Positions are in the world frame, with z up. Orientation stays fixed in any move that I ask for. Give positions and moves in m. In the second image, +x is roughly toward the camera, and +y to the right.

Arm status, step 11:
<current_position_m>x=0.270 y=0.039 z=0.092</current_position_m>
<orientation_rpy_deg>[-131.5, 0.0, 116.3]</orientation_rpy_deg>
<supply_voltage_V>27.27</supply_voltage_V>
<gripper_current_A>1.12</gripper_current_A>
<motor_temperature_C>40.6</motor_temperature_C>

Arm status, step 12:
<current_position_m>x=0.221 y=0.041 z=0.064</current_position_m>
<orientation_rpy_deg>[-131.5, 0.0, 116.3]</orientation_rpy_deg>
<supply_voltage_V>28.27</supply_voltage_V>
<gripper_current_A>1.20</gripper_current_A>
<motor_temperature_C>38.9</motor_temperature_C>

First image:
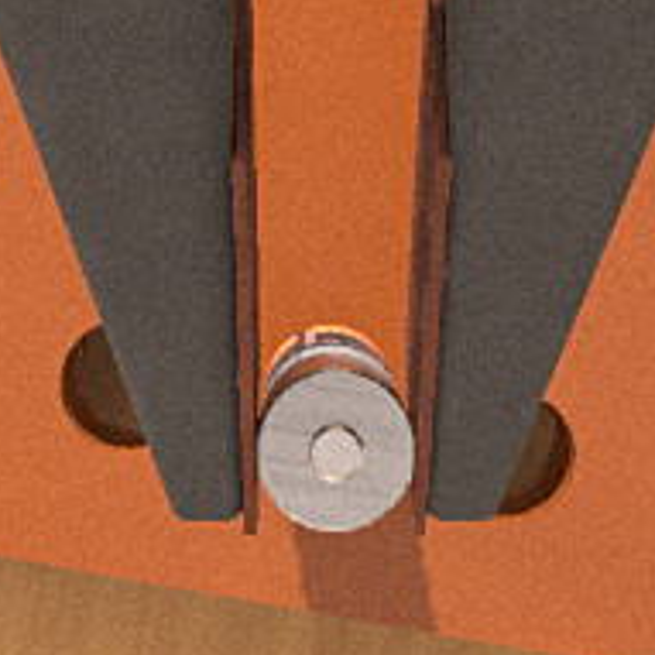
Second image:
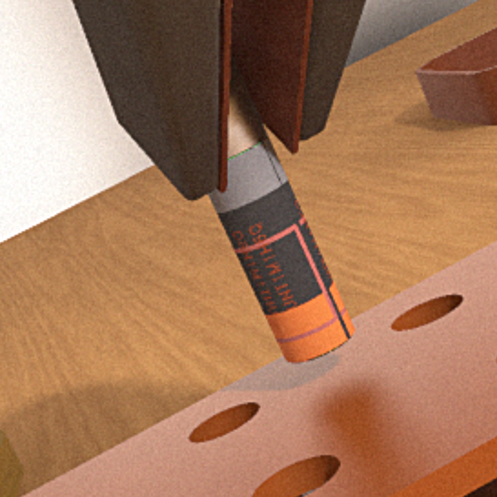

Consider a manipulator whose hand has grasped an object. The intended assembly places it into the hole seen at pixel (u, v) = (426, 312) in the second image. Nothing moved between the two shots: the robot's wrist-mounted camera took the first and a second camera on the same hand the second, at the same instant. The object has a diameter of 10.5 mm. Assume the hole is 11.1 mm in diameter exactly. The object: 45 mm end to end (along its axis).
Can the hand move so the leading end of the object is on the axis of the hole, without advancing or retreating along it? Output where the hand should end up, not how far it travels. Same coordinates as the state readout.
x=0.213 y=0.056 z=0.064

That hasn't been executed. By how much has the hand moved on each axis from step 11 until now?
x=-0.049 y=0.002 z=-0.028

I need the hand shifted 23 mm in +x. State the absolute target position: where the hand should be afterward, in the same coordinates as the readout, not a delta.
x=0.244 y=0.041 z=0.064

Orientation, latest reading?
[-131.5, 0.0, 116.3]
